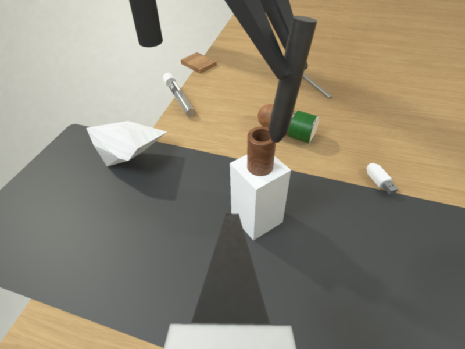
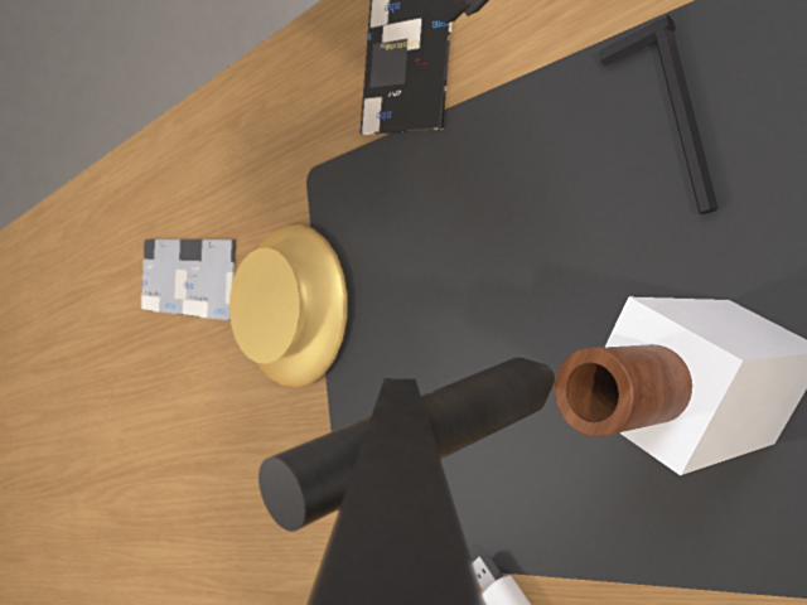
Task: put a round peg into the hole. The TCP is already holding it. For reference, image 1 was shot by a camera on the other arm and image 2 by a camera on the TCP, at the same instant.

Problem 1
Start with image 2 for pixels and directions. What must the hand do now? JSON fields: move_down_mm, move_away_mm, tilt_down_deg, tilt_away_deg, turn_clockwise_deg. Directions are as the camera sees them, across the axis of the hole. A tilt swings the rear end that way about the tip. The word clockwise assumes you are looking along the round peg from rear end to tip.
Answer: {"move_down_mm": 5.2, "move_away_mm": -11.0, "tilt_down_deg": -12, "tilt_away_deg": -5, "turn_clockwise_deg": 0}
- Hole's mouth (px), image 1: (262, 135)
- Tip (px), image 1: (275, 140)
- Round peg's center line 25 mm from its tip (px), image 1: (283, 107)
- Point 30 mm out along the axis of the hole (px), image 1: (264, 99)
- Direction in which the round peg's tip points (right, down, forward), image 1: [-0.13, 0.79, 0.59]
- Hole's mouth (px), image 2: (591, 392)
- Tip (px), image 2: (544, 376)
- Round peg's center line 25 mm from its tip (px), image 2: (477, 406)
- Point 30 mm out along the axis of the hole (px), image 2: (517, 402)
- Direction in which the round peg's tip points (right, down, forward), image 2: [0.71, -0.20, 0.67]
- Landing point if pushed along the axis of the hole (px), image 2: (549, 375)
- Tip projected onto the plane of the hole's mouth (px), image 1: (275, 142)
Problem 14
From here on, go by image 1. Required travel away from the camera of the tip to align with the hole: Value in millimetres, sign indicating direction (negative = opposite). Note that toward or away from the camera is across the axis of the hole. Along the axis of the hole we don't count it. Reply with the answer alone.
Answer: 7
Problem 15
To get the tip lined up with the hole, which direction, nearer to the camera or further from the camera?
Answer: Further
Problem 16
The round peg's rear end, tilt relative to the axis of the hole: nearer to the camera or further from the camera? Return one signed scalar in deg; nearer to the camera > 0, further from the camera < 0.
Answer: -11
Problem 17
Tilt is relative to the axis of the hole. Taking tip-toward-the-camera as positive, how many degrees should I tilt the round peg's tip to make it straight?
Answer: -11 degrees
